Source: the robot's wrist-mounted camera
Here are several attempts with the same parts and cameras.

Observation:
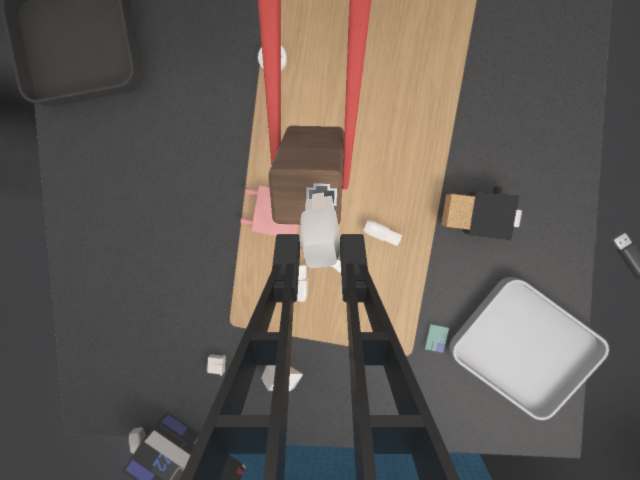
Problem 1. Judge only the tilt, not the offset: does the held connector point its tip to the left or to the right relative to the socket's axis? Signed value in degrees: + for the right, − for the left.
-4

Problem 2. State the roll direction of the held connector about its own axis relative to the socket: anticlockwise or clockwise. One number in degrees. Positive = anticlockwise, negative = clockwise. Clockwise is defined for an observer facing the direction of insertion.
10

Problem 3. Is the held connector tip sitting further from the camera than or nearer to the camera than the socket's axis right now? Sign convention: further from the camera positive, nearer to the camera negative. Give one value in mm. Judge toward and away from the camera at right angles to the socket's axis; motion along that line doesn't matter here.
-1
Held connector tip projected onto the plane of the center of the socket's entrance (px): (321, 193)

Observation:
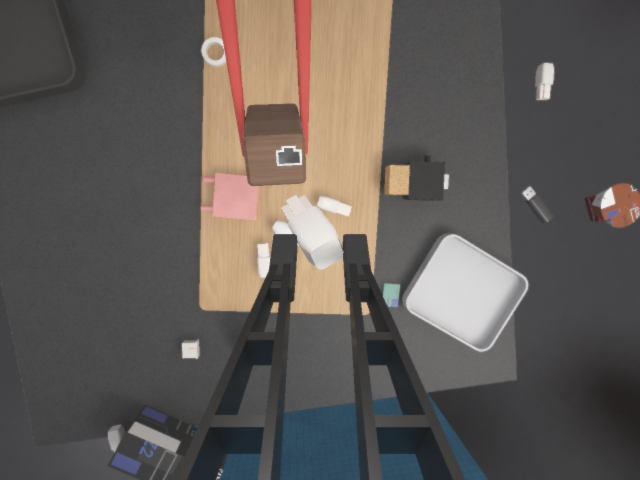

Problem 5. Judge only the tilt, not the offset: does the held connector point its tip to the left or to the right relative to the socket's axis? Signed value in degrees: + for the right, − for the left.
-15

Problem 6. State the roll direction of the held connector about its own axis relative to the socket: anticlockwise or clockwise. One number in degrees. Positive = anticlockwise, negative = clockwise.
21

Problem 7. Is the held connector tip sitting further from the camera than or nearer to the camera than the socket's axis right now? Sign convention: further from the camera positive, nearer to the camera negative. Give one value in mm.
0
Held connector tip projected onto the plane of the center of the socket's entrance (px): (289, 157)

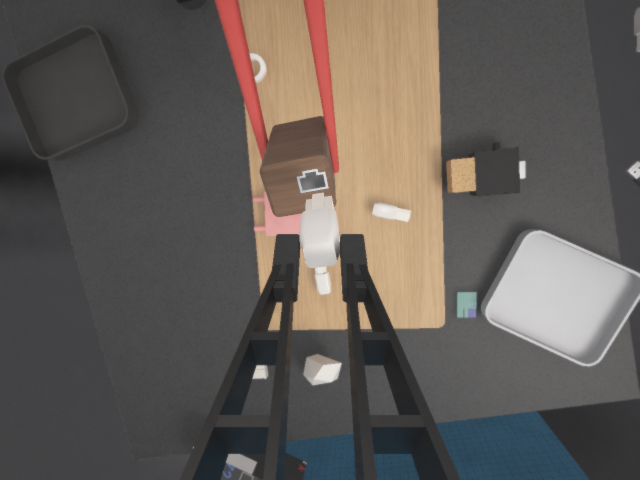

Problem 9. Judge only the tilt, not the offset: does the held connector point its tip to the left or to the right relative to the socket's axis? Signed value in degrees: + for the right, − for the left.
0

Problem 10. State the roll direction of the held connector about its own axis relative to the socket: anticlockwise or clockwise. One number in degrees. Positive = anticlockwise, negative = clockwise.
-1

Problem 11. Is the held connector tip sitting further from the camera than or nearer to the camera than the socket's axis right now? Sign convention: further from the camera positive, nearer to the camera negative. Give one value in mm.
-1
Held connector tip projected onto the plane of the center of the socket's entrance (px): (320, 181)

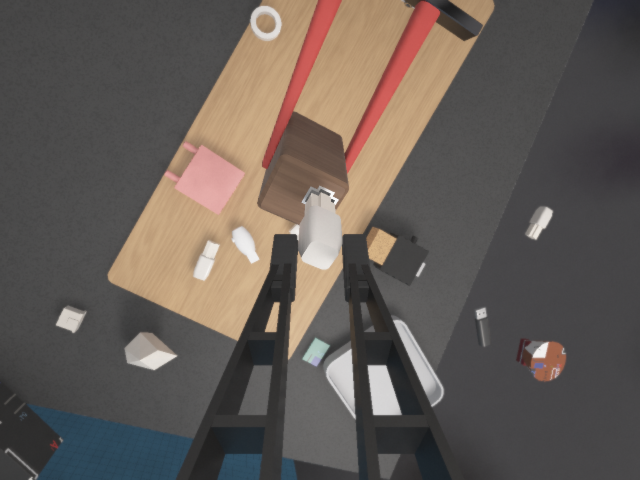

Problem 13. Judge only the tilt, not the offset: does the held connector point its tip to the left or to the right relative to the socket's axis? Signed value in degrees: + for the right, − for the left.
0

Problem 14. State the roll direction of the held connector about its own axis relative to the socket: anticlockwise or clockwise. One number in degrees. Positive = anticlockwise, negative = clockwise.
0

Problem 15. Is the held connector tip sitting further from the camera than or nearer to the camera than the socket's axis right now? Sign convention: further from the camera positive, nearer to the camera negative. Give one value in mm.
0
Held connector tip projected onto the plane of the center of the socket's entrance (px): (320, 200)

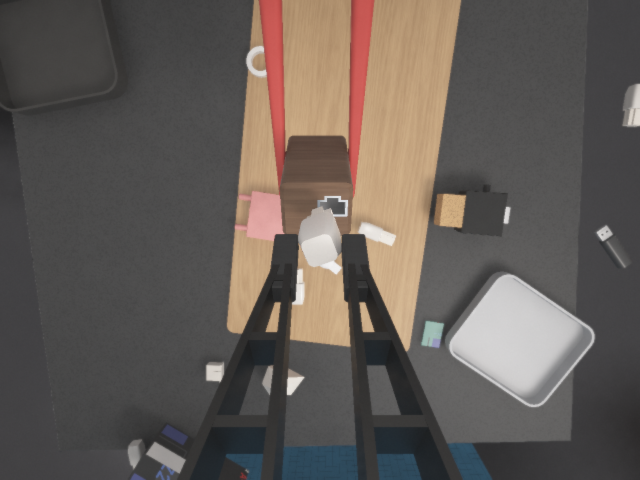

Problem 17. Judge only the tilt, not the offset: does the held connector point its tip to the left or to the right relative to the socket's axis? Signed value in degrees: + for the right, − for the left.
1

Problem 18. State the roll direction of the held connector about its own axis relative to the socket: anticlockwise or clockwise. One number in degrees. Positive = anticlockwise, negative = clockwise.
21
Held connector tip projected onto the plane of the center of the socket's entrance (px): (321, 208)

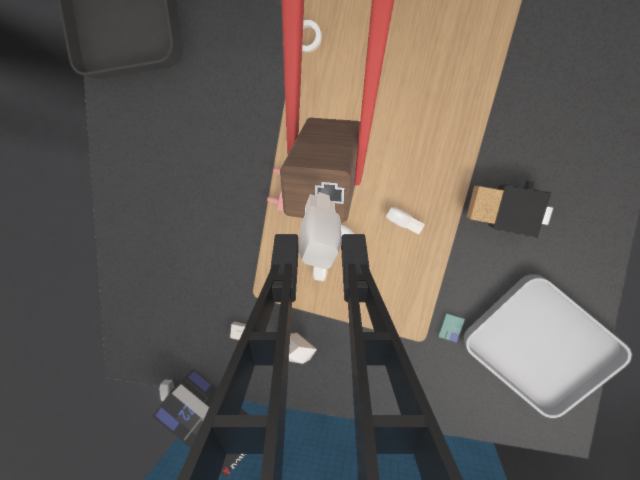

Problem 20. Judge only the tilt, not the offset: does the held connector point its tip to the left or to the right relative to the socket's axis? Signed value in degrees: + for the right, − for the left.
-9

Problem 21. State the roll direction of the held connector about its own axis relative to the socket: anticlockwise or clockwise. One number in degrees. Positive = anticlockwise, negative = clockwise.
-20

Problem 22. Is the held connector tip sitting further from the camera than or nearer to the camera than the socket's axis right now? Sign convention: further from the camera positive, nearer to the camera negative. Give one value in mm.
-5
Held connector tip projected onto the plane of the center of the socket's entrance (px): (326, 184)

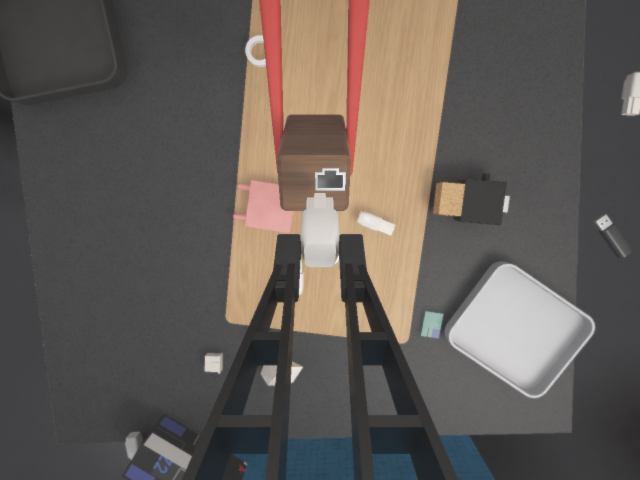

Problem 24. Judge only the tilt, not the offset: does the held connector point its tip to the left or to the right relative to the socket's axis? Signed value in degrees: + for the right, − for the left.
0

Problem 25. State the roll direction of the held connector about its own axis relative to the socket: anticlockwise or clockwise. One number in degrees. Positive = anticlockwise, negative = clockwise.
0

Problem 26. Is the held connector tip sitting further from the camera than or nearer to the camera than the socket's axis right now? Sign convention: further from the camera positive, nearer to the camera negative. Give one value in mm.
3
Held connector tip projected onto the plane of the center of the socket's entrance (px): (320, 188)

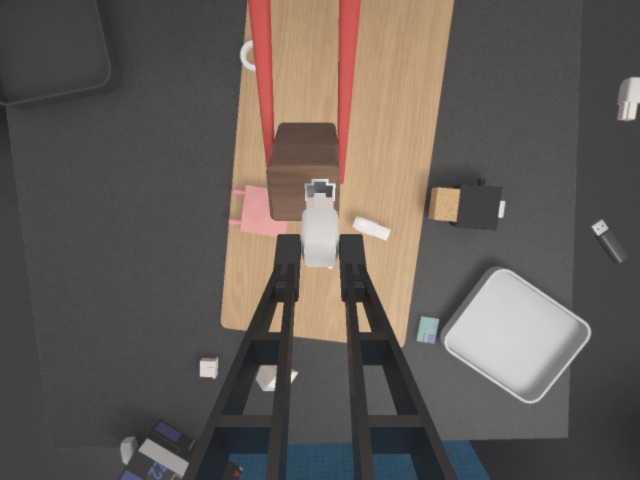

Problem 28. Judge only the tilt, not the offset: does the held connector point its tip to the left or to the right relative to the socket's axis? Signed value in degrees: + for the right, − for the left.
0

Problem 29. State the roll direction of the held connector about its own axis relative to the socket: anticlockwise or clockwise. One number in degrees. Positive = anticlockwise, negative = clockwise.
0

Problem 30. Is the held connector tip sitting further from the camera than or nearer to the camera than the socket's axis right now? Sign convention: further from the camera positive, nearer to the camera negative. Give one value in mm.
0
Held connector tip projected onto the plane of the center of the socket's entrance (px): (320, 192)
